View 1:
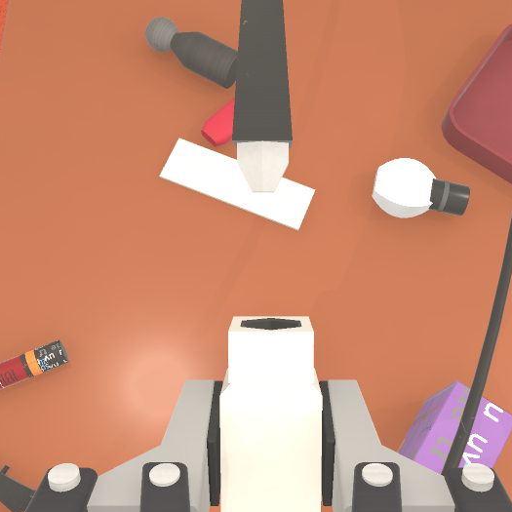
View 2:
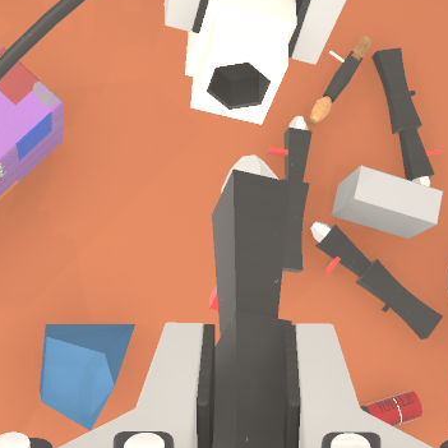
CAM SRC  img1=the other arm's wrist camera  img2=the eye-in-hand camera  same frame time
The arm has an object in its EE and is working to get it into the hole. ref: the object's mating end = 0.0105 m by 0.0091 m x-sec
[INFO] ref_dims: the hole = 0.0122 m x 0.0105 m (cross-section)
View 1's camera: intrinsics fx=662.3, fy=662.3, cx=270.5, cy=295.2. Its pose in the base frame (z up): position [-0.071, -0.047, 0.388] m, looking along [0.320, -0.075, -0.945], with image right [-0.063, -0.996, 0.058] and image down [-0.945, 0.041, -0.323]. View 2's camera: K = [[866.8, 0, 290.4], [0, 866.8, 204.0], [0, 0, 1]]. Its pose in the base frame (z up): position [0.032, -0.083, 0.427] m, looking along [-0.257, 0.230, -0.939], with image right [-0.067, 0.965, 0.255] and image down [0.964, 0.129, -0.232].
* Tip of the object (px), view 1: (263, 192)
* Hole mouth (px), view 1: (271, 323)
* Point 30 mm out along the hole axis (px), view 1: (271, 164)
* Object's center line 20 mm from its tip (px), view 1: (262, 78)
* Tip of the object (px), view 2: (251, 163)
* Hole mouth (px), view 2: (238, 86)
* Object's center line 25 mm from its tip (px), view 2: (249, 277)
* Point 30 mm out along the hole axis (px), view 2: (236, 198)
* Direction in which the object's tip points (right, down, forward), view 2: [-0.02, -0.77, 0.64]
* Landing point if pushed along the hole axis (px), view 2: (251, 72)
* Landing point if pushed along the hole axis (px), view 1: (263, 327)

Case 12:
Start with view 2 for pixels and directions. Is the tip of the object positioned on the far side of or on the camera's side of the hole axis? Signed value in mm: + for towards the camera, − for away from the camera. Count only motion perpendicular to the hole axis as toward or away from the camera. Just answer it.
3.8

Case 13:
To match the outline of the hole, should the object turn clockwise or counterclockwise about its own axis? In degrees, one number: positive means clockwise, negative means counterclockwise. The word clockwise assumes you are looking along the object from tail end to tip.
-1

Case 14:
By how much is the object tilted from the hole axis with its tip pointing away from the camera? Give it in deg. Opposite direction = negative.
-1
